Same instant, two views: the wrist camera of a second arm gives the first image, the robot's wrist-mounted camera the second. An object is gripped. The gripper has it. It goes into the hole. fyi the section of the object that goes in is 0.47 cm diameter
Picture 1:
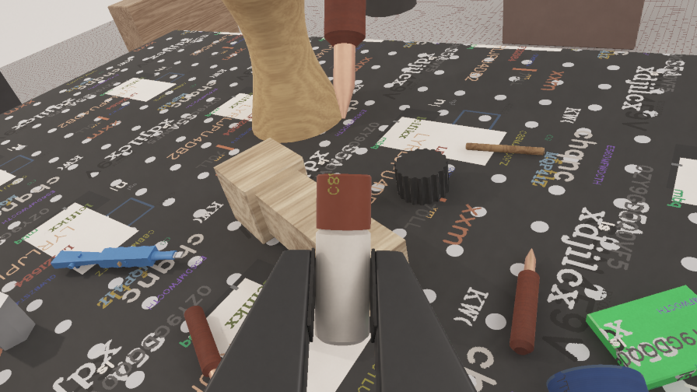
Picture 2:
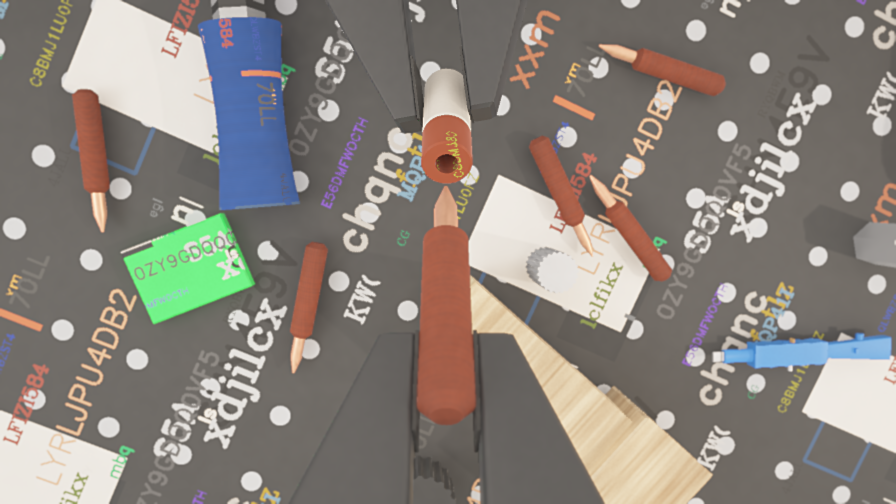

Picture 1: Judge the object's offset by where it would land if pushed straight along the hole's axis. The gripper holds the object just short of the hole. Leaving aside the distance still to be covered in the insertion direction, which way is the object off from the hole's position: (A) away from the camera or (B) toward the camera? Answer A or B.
B
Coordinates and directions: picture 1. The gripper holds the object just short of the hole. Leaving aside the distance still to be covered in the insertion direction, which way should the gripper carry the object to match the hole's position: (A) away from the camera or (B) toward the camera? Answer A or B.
A
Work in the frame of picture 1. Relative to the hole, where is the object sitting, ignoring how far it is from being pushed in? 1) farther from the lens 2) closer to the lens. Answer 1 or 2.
2
